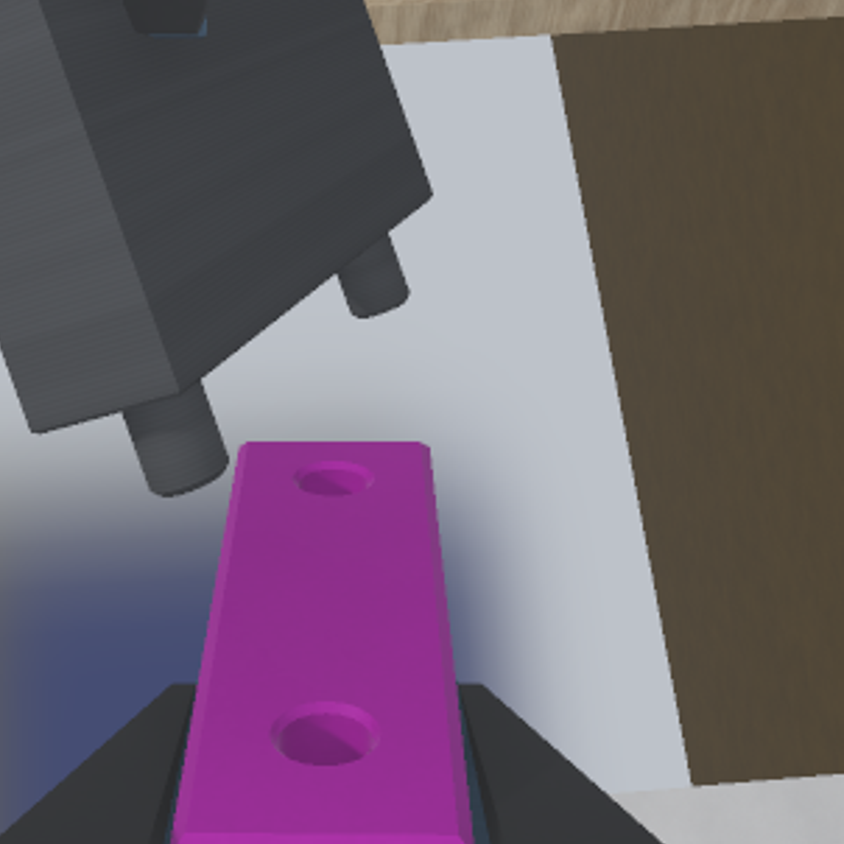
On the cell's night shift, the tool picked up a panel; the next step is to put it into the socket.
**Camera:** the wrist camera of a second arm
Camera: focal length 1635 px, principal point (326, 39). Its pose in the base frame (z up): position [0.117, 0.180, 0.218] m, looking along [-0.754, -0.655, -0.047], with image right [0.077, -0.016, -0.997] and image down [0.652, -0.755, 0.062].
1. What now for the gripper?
Tilt the panel's rear end 19.5° right and 8.7° to the near side, pivoting on its leading end. Twist it 19.2° counterclockwise, as seen from its rear end. Move the panel 2 mm right and 1 mm to the near side. Then slide it straight in.
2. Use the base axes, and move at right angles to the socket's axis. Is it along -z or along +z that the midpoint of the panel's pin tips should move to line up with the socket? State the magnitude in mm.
-z, 2 mm
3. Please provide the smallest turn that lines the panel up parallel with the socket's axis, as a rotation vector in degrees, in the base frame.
[-16, -10, -9]
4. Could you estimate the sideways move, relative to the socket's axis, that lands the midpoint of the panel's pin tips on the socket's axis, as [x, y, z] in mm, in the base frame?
[1.3, 0.7, -2.3]
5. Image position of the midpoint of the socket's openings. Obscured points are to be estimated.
(329, 585)
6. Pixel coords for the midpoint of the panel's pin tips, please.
(301, 383)
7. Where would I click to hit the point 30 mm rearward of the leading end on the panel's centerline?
(184, 58)
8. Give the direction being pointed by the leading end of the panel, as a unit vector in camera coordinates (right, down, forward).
[0.34, 0.94, 0.01]
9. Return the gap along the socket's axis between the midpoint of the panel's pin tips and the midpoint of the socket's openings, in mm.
18 mm
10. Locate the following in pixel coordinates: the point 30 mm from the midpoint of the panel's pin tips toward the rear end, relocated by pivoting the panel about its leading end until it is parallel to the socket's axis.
(299, 43)
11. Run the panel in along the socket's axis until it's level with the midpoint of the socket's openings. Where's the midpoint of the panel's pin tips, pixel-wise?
(302, 578)
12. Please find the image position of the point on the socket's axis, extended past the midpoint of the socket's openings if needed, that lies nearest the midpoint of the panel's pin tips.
(329, 388)
